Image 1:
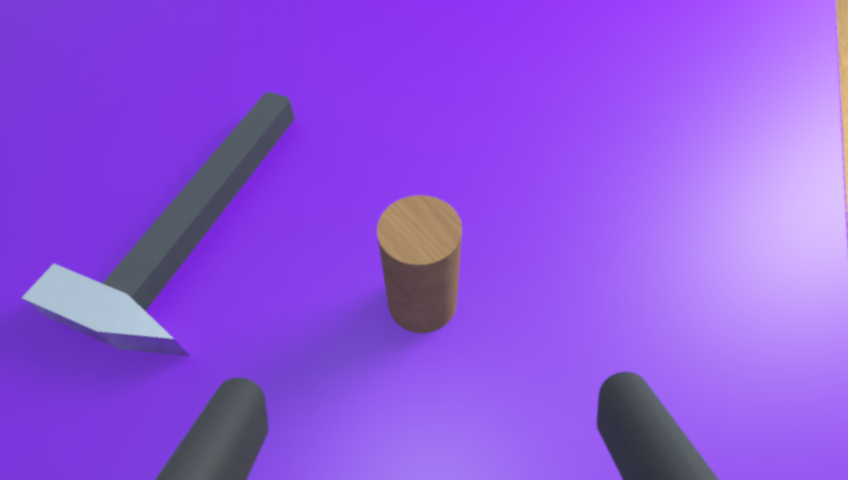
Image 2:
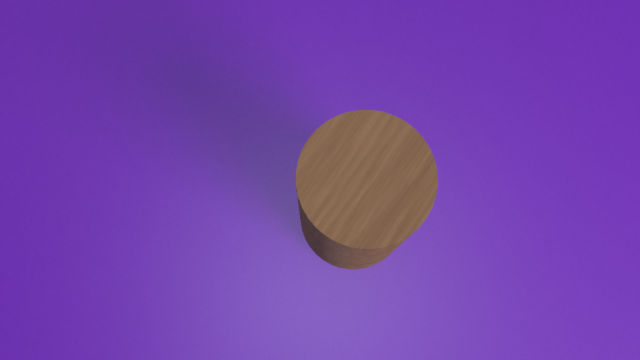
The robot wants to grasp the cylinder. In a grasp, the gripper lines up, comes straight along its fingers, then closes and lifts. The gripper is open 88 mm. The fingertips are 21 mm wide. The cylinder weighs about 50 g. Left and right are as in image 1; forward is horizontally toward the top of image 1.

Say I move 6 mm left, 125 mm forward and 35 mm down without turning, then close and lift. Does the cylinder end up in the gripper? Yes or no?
No

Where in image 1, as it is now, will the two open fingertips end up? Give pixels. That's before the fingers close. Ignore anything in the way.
(320, 156) and (515, 153)
